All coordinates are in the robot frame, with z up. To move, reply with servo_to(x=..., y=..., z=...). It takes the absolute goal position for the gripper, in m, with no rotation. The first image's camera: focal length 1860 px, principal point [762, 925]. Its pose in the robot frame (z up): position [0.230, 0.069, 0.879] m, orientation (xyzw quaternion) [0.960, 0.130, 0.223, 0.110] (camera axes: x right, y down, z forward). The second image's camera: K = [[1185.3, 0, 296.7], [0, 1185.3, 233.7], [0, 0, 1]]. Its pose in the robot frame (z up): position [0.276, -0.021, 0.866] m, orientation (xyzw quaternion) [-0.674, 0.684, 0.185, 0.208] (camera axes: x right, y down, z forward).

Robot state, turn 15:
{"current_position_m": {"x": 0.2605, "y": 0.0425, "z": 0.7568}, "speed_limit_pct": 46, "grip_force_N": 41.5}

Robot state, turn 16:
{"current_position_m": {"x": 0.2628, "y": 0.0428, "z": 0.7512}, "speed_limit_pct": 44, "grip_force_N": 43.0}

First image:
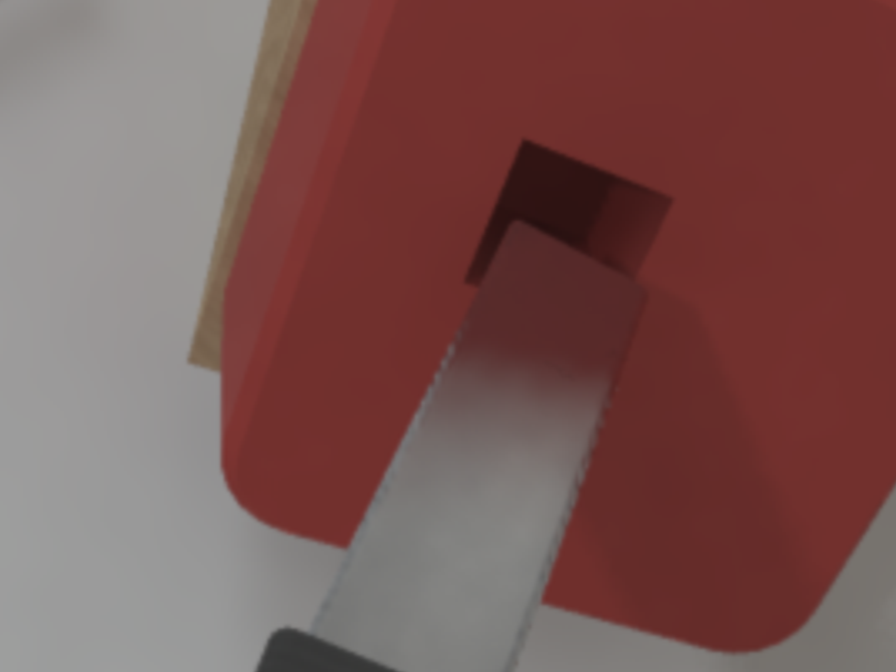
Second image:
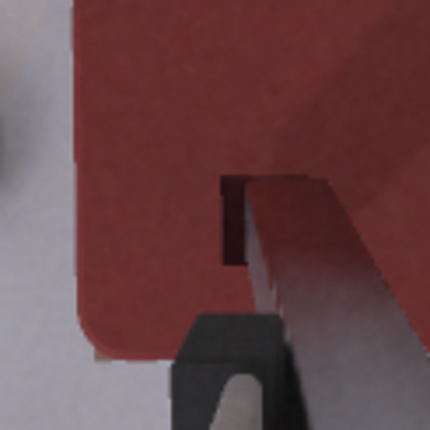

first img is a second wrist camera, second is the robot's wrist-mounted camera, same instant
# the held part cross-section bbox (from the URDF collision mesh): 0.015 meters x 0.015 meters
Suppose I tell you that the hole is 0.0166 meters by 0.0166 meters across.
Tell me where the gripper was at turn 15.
{"x": 0.2605, "y": 0.0425, "z": 0.7568}
